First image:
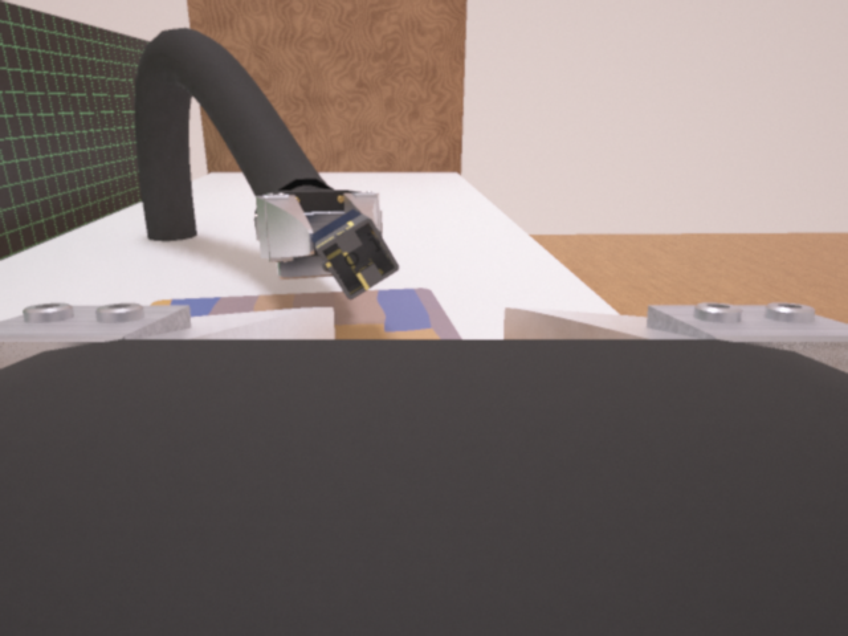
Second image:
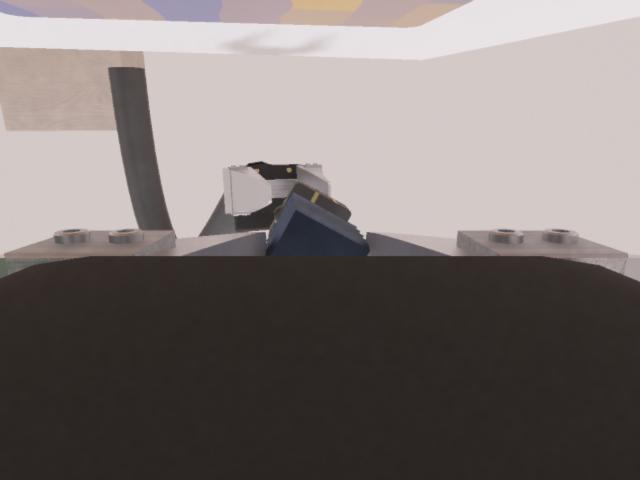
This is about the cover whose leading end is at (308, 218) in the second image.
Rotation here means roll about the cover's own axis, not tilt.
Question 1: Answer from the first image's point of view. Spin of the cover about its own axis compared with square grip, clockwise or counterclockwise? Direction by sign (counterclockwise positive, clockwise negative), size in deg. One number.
29.2
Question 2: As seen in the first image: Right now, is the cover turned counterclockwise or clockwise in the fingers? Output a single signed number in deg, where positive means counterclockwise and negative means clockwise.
29.2
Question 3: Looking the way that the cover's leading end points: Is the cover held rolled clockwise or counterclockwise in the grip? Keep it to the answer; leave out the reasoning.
clockwise
